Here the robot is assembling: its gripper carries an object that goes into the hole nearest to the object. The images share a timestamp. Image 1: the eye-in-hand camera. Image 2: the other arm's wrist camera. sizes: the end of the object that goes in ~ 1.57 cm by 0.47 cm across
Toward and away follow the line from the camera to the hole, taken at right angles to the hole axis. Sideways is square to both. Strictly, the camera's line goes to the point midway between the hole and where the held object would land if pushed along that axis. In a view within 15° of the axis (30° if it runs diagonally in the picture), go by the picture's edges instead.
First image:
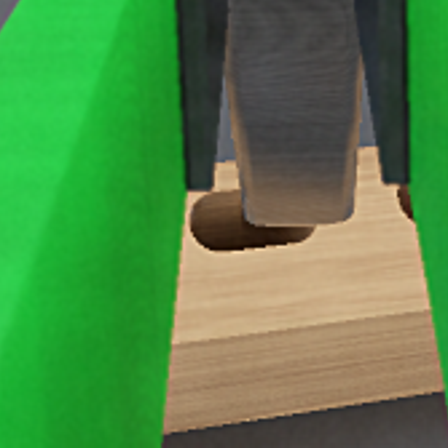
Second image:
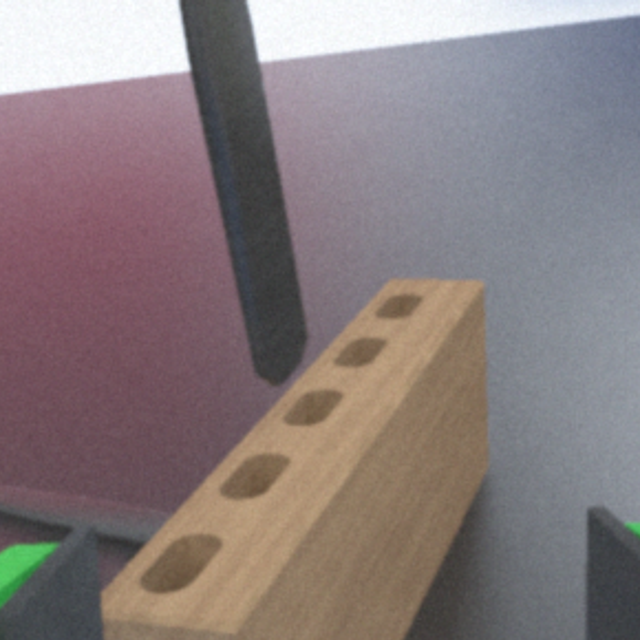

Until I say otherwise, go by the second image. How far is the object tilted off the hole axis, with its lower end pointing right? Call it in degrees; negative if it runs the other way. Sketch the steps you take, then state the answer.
Lower end at (285, 372)
50 mm back along its center line: (233, 107)
If it were straight, that would be at (255, 87)
The difference has a component of 24.4 px left
At about 6.2 px/mm, that's 24.4 / 6.2 = 3.9 mm
Its top leans asin(3.9 / 50) = 4° that way, so its lower end points right
So: 4

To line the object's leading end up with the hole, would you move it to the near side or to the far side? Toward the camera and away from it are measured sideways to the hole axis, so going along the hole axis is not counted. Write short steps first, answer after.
The second image: lower end at (285, 372), hole at (255, 475)
The first image: lower end at (298, 216), hole at (254, 217)
Let g be the gap along the axis, d the offset away from the second image's camera, and s the offset to the right in the second image
s ≈ 7.9 mm
In the second image it looks 18.2 mm out along the axis: 0.91 g + 0.42 d - 0.01 s = 18.2
In the first image it looks 3.0 mm out along the axis: 0.4 g + 0.79 d - 0.47 s = 3.0
Solving: g = 21.1 mm, d = -2.2 mm
So: Far side

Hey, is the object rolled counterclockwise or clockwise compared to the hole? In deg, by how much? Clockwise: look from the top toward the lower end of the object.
Clockwise, 9 deg

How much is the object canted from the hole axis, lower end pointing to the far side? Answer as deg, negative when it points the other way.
12

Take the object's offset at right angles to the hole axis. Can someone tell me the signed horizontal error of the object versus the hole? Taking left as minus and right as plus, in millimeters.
+7.9 mm

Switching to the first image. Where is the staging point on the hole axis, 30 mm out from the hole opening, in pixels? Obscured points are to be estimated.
(292, 138)

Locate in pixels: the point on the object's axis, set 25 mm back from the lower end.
(296, 152)

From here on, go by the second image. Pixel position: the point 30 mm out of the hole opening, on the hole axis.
(237, 326)

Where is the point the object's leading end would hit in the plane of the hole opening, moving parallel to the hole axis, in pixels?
(296, 475)

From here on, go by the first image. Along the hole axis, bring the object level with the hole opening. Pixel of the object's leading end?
(270, 267)
